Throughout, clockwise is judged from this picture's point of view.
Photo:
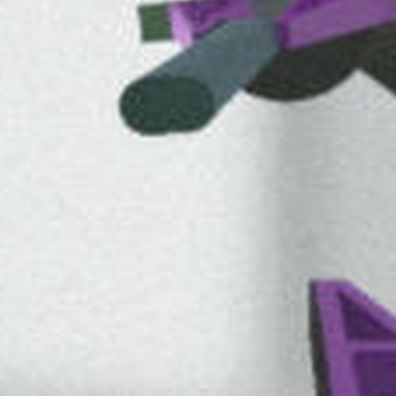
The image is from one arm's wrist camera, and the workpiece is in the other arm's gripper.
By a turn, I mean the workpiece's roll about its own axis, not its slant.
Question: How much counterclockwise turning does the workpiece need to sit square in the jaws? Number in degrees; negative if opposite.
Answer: 1
